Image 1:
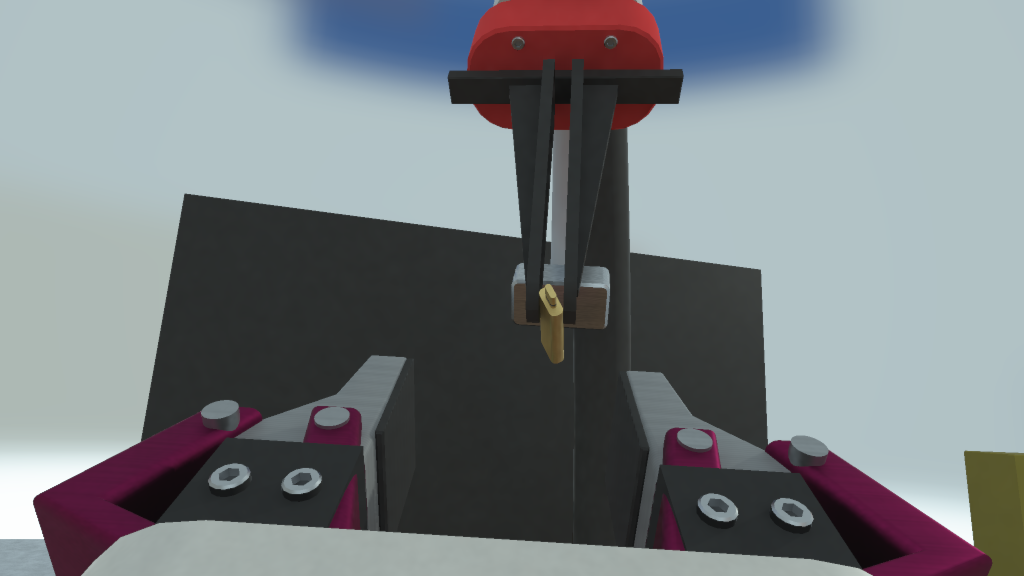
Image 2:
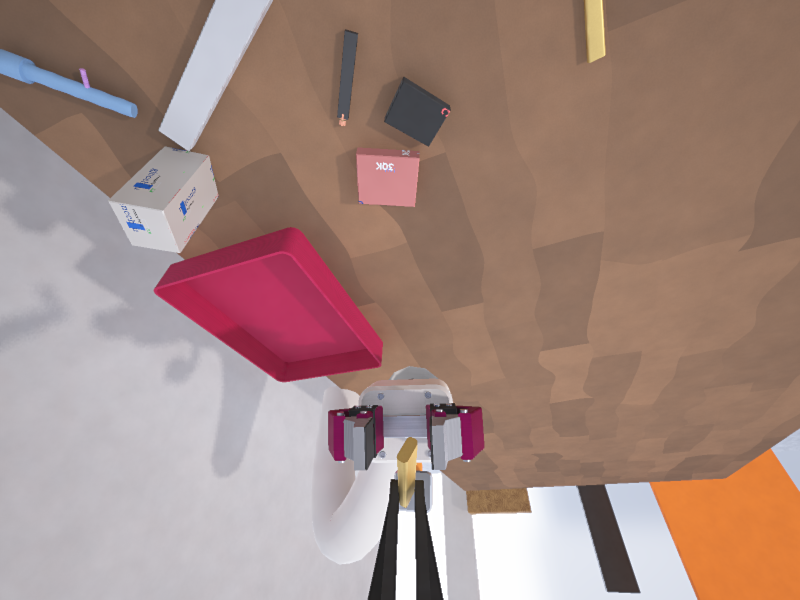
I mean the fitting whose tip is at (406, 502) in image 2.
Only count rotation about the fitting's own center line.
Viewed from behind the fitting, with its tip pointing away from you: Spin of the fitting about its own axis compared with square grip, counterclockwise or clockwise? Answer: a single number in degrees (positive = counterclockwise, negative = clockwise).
-28
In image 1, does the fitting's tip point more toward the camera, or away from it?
toward
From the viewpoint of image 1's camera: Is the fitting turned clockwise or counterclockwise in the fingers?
counterclockwise
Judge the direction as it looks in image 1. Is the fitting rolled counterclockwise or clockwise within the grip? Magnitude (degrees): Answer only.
28° counterclockwise
